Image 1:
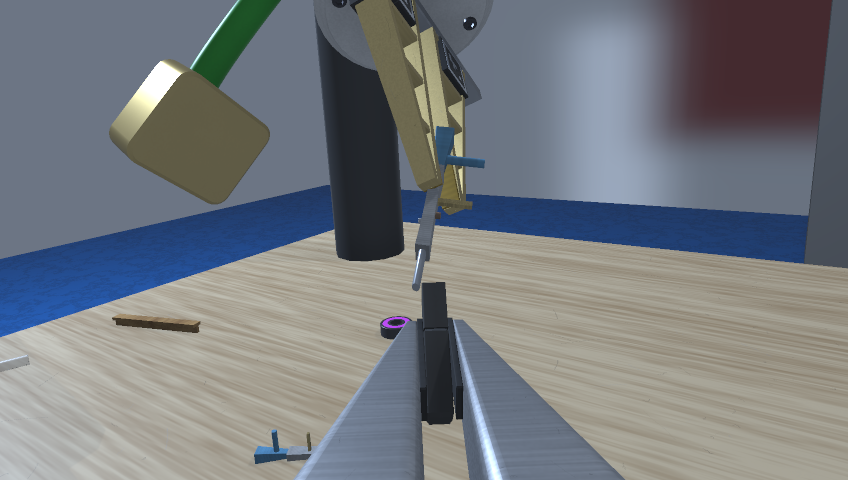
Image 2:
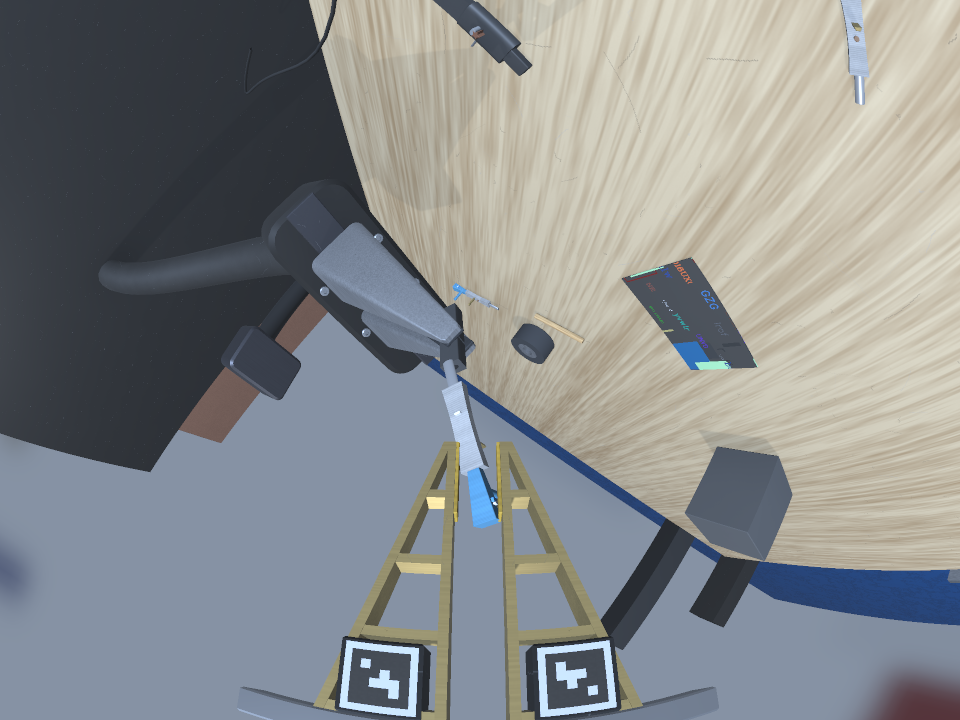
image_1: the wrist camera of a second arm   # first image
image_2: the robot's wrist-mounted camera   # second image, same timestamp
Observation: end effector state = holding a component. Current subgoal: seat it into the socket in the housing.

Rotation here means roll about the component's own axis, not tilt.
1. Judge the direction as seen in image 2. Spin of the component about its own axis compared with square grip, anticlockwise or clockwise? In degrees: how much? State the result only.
27° anticlockwise
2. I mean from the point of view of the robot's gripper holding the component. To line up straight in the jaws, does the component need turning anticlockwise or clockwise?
clockwise
